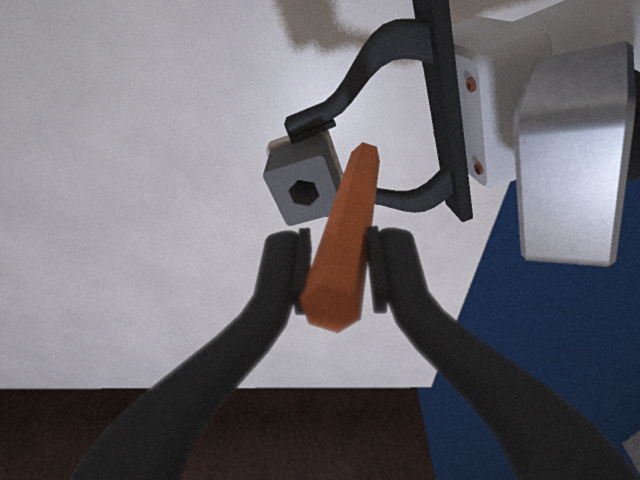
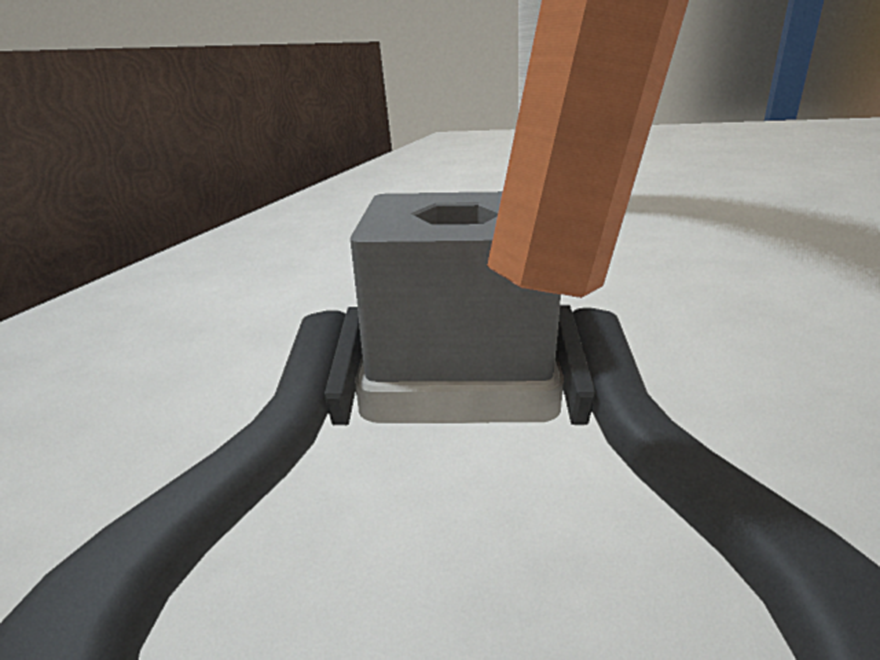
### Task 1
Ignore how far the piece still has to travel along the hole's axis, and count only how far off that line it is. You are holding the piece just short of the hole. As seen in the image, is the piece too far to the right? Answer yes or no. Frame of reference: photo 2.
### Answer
Yes
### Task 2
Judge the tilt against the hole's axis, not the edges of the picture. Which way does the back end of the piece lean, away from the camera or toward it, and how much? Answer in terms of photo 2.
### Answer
Away from the camera, 6 degrees.
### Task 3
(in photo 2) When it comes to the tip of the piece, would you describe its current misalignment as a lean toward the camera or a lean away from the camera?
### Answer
Toward
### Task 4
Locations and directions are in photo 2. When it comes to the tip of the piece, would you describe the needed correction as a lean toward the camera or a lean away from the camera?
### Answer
Away
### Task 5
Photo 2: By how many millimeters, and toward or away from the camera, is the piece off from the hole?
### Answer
26.4 mm toward the camera.
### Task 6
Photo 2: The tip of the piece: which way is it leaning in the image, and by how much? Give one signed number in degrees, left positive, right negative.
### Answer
10°
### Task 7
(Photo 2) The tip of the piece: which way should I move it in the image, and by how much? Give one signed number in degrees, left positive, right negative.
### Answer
-10°
